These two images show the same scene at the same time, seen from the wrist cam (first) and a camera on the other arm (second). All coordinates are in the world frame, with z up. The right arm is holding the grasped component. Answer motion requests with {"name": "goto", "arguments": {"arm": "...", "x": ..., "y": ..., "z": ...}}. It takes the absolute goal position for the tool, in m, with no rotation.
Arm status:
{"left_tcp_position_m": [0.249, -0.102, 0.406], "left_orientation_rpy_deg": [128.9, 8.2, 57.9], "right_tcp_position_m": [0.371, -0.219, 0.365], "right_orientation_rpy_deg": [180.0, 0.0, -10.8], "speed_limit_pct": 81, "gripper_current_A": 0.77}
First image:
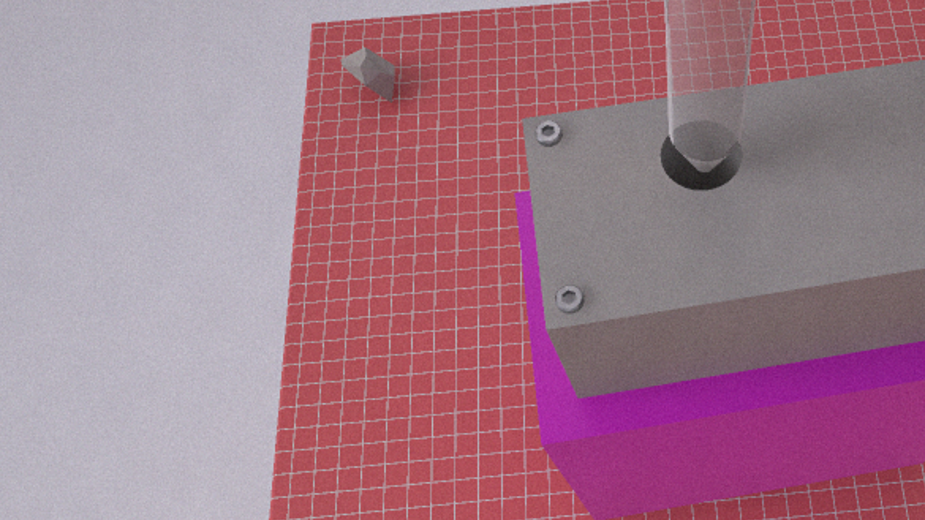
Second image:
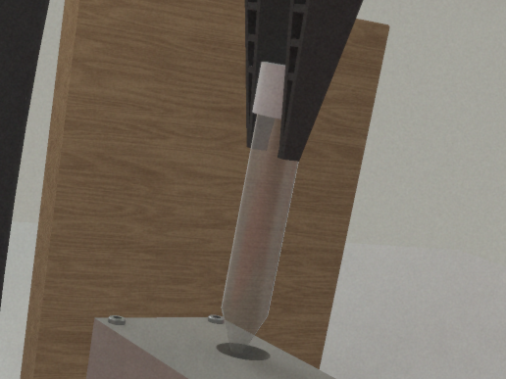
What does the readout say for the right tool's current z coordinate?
0.365 m
